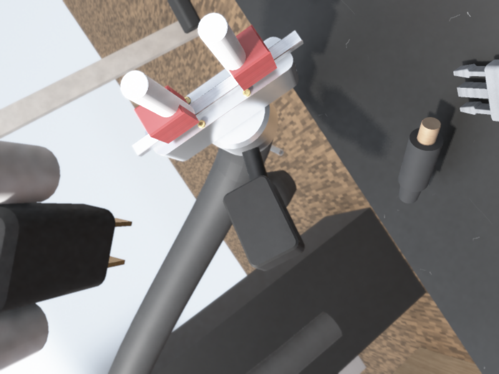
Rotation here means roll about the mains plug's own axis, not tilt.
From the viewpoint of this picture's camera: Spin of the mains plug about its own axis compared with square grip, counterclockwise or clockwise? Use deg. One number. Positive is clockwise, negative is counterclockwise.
5.4
